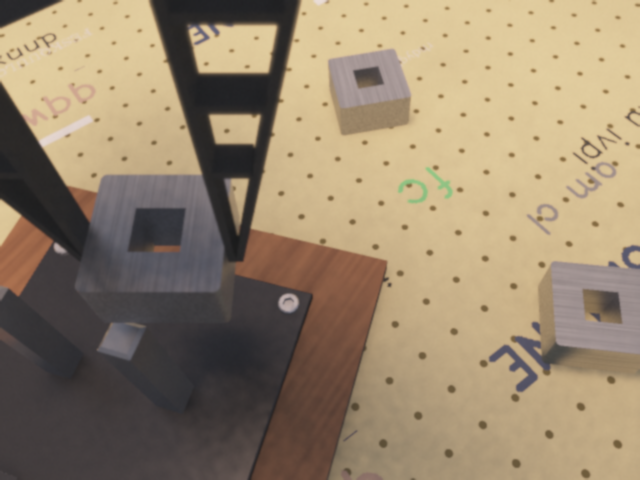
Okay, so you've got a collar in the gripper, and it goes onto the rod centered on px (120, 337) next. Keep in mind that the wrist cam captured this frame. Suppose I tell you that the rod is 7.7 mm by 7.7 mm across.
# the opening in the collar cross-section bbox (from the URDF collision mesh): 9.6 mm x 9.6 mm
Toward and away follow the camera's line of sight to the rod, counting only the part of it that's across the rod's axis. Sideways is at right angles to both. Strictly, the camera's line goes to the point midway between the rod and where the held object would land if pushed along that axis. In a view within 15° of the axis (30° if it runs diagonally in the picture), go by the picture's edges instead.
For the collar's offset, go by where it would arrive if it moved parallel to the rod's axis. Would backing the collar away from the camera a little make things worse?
Yes
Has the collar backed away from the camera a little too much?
Yes
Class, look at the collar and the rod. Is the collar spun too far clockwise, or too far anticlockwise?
anticlockwise
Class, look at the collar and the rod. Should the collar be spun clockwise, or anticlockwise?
clockwise
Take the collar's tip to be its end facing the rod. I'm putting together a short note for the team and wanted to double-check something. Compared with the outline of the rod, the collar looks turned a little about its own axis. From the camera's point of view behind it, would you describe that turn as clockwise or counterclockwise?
Counterclockwise
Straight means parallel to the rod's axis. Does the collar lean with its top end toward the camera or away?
toward
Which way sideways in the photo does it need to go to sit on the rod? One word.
left
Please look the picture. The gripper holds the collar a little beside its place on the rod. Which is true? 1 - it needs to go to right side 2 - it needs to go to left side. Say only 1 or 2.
2
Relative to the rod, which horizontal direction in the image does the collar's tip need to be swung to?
Right
